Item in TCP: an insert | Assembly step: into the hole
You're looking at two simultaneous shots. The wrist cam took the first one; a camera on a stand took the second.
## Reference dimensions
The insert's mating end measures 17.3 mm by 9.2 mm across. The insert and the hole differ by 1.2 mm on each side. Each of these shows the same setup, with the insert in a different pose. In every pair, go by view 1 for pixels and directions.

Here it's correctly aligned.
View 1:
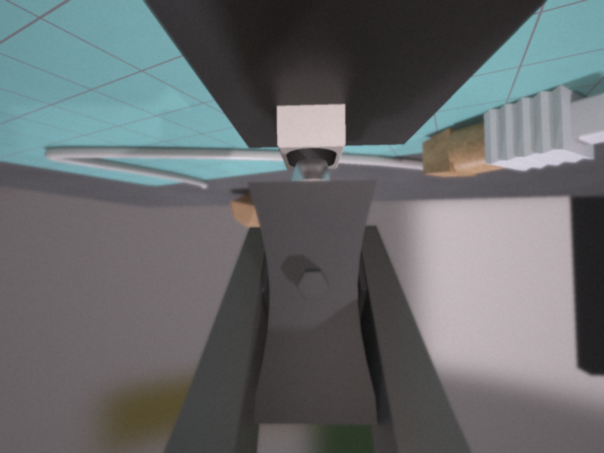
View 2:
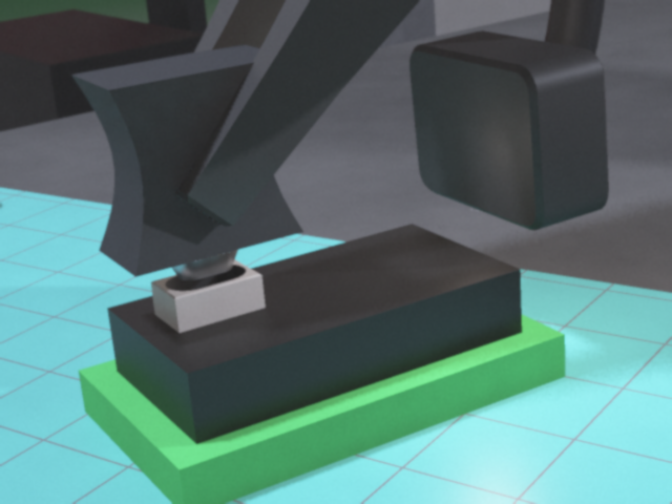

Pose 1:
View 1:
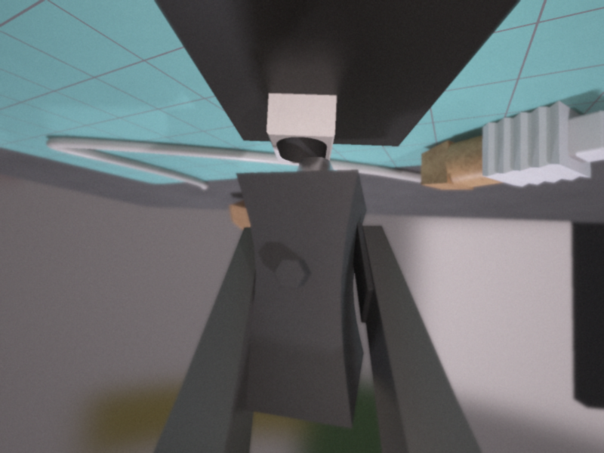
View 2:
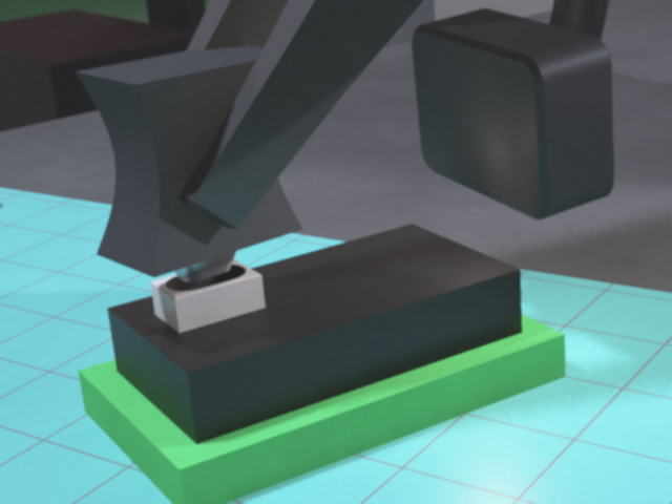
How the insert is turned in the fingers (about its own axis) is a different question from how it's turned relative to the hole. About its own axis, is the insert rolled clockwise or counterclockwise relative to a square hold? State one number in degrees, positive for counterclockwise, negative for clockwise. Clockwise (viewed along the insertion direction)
+12

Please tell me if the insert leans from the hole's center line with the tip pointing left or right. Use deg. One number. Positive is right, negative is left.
0

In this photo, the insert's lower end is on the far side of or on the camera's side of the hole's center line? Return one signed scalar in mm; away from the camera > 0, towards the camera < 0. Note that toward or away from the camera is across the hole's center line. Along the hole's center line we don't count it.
+2
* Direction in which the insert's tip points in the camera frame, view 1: [0.04, -0.99, 0.11]

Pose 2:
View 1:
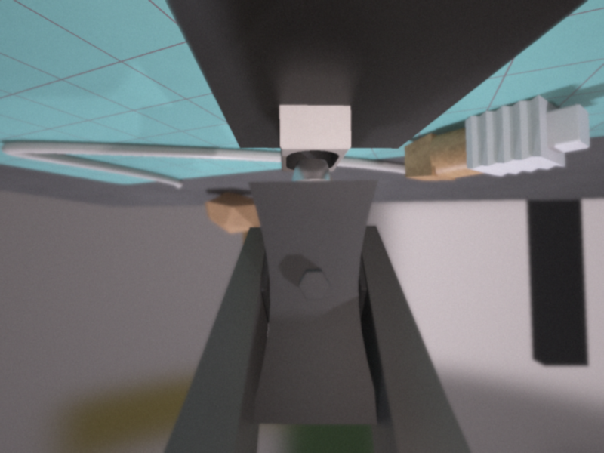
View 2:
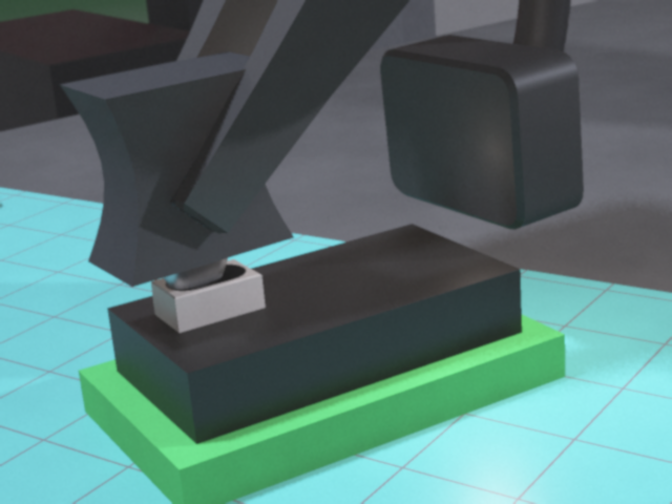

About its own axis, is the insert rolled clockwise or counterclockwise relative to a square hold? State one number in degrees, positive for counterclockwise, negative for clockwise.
0

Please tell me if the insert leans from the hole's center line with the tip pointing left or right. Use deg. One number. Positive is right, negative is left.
0

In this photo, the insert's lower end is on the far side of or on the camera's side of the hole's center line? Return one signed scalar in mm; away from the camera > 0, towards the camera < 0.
+3
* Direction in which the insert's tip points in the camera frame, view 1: [-0.01, -1.00, 0.03]

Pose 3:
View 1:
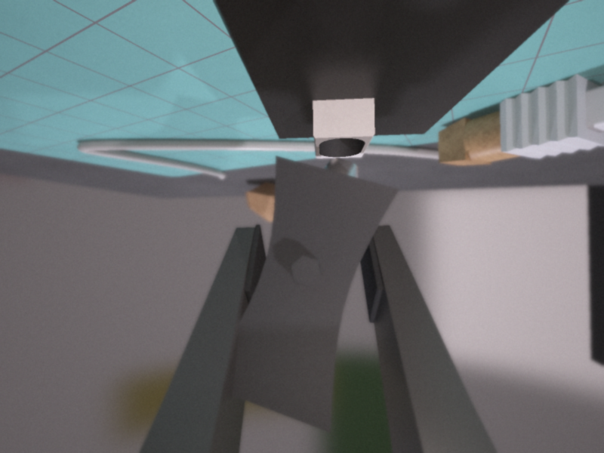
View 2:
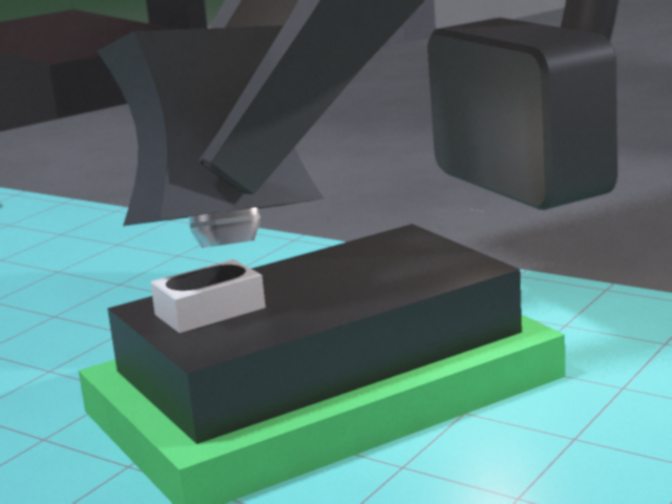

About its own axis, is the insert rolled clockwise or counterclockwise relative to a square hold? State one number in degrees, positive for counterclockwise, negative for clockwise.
+3

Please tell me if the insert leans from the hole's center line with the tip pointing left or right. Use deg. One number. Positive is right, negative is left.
+17

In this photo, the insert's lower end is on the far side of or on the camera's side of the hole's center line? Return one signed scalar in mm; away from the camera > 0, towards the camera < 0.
-7
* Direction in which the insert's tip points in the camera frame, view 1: [0.30, -0.95, 0.09]

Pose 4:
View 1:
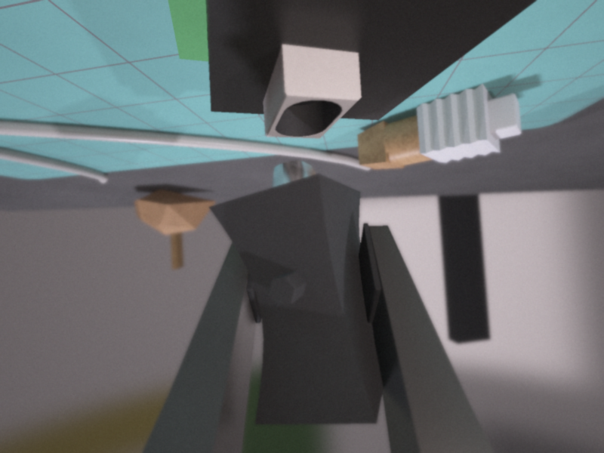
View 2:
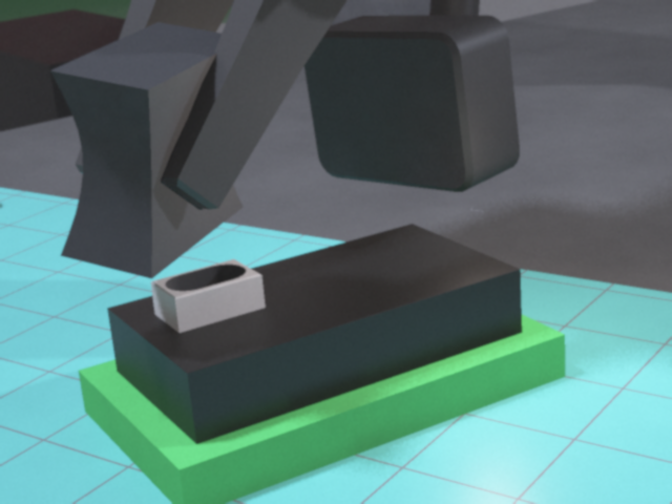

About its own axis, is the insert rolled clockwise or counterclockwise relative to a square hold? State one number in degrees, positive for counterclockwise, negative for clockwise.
+19

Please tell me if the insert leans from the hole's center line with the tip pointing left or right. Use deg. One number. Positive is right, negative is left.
-9

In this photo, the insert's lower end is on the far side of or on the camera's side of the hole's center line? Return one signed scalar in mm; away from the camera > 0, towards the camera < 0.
+11
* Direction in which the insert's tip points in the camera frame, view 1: [-0.22, -0.97, 0.05]
